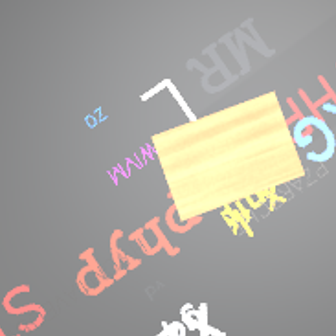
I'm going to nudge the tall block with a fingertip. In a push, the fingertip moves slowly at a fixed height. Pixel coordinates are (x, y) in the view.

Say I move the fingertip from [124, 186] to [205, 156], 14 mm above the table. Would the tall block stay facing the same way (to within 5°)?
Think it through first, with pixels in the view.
In the view, it goes mostly right.
The center of mass is at [228, 150].
The push's line passes through the center of mass.
Pushing right, through the center of mass, slides it with almost no turn.
Answer: Yes
